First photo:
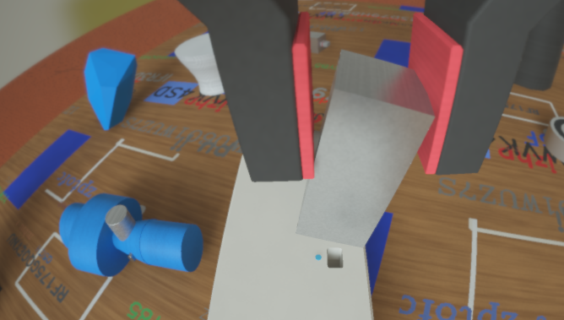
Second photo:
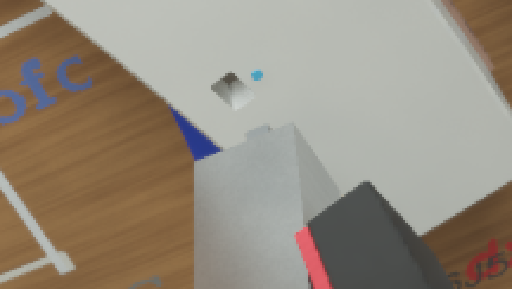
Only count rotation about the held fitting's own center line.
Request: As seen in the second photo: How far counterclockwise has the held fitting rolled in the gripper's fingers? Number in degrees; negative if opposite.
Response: -8
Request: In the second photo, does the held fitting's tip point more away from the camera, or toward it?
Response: away
